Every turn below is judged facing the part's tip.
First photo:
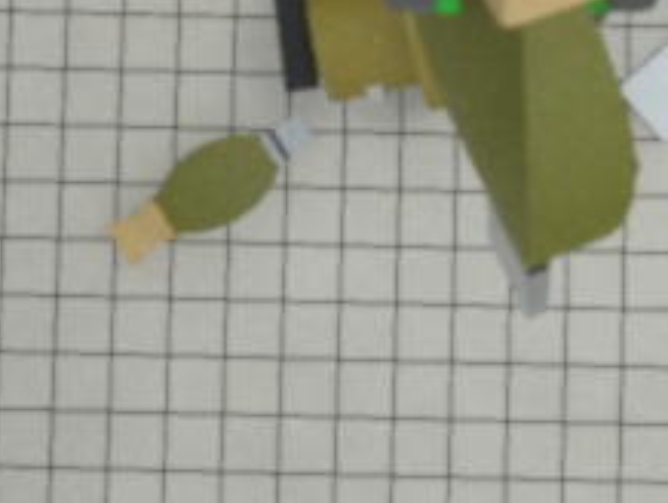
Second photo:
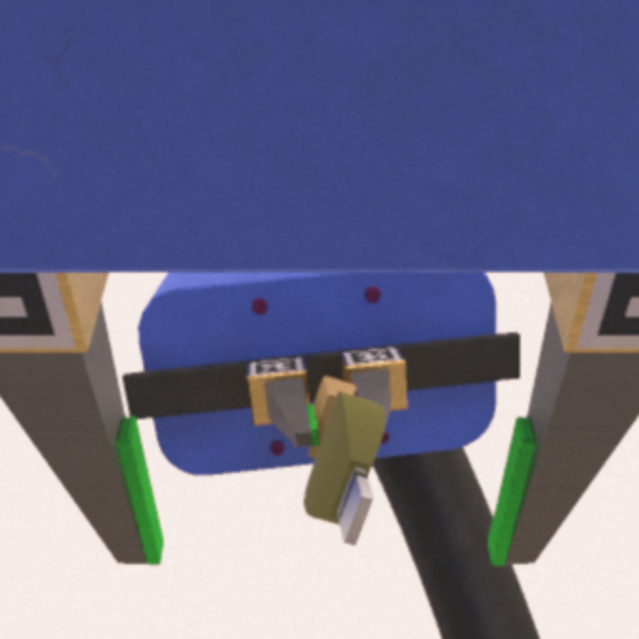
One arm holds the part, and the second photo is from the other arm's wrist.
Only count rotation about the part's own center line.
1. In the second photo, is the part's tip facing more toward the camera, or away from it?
toward
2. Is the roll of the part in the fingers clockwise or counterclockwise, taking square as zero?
clockwise
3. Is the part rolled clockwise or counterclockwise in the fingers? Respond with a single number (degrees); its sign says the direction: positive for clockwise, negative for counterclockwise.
24
